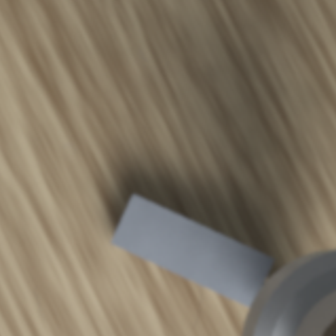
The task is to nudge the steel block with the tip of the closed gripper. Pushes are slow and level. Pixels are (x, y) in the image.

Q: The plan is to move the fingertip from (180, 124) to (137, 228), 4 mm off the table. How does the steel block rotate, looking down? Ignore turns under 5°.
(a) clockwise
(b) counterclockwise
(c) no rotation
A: b
